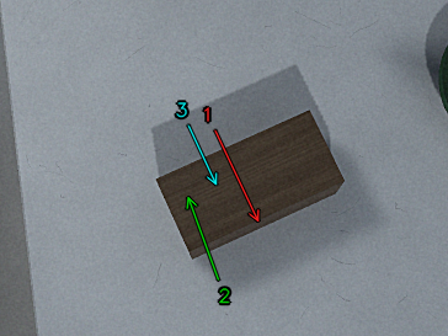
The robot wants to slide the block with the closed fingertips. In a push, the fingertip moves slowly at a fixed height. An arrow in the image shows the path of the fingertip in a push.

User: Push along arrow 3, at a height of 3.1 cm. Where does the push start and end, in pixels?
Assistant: From (188, 125) to (215, 184)

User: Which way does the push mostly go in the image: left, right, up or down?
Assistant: down

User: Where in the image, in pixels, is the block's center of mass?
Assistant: (249, 186)

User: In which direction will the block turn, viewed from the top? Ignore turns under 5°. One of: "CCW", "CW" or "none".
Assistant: CCW
